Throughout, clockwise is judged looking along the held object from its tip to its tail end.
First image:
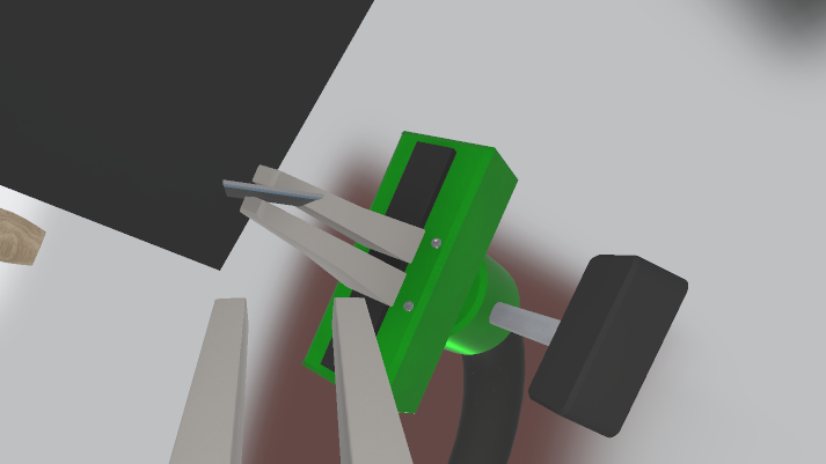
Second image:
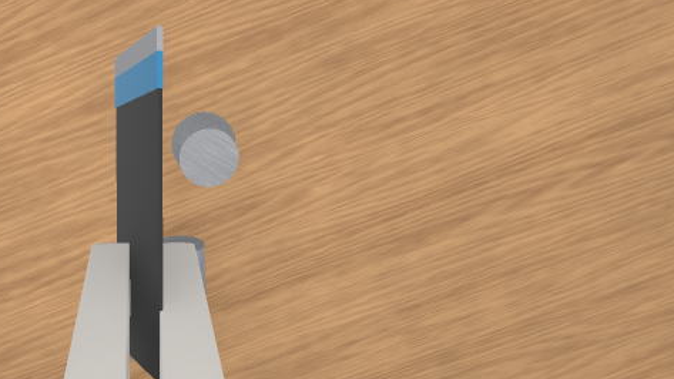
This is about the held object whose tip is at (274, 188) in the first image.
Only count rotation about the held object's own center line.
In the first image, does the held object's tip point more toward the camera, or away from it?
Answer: Toward
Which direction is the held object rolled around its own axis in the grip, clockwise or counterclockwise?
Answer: Counterclockwise
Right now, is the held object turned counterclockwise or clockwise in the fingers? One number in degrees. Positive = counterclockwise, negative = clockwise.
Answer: 16.0
